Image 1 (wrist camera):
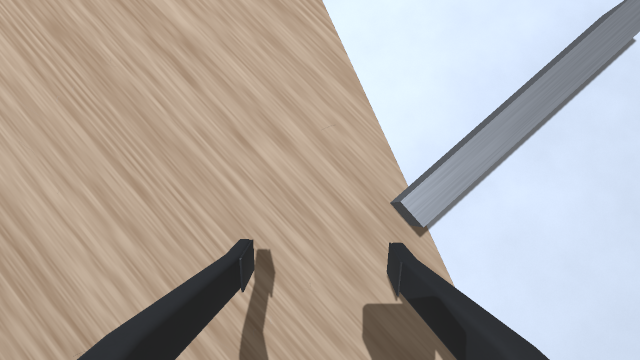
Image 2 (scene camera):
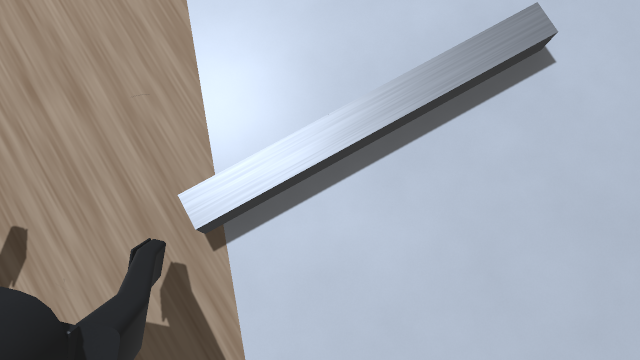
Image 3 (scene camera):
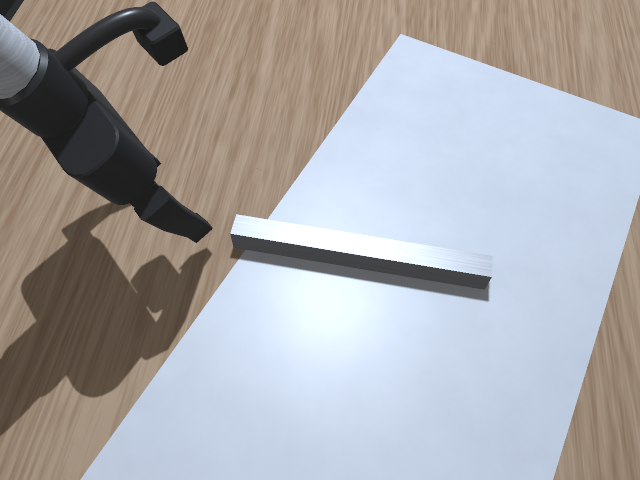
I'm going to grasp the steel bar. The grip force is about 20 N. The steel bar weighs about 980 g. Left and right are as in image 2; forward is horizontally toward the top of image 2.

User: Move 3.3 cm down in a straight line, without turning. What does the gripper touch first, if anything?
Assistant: The table
